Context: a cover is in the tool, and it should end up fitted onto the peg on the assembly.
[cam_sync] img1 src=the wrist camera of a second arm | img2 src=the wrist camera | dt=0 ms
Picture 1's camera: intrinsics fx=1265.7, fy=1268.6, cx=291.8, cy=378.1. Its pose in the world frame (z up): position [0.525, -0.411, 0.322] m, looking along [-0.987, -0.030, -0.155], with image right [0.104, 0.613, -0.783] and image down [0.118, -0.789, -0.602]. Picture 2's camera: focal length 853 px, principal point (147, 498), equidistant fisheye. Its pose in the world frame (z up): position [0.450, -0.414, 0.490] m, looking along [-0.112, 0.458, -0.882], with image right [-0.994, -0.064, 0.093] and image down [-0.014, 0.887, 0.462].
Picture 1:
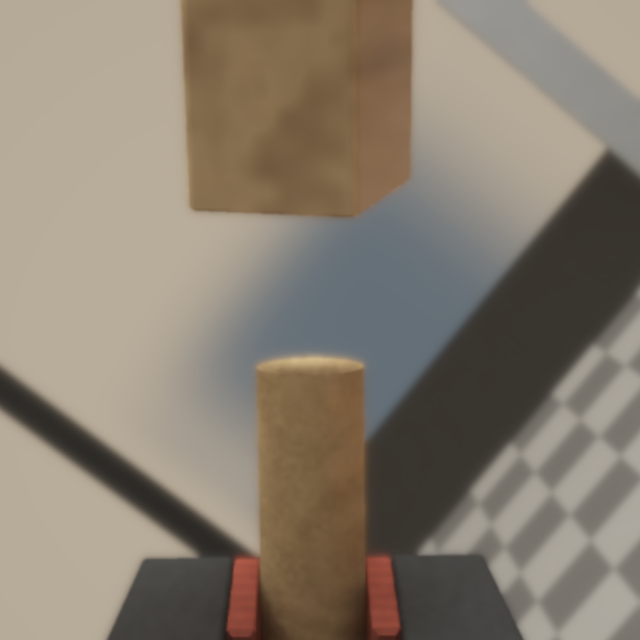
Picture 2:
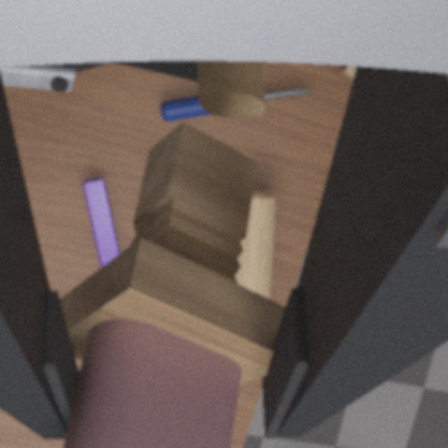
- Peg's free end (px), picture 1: (310, 365)
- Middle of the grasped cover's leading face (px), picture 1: (306, 194)
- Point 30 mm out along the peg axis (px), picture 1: (305, 16)
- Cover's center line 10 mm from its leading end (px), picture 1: (304, 68)
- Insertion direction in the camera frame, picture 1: [0.02, 0.99, 0.12]
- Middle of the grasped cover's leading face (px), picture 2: (203, 155)
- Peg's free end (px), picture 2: (232, 105)
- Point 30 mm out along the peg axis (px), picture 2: (240, 223)
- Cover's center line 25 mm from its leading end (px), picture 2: (183, 257)
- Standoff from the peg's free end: 14.8 mm
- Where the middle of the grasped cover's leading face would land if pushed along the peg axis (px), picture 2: (200, 100)
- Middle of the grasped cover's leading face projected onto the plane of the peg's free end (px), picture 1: (308, 375)

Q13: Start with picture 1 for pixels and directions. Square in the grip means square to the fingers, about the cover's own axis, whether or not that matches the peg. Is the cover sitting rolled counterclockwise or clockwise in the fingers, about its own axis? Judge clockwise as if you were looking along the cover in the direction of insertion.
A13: Clockwise

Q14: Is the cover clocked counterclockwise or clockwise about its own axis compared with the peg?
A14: Clockwise

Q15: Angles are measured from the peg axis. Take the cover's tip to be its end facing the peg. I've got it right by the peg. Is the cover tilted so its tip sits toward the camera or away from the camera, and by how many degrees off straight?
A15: Tip away from the camera, 11°

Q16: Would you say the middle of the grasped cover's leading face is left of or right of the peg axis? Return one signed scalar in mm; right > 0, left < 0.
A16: -0.1

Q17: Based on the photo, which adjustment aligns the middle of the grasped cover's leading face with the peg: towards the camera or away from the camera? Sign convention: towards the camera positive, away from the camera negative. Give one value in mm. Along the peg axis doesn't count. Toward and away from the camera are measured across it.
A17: -7.2

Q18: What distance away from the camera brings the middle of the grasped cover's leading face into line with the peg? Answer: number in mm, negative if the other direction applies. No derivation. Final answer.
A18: 7.2

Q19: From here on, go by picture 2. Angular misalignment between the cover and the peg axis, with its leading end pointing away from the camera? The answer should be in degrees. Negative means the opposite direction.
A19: 4
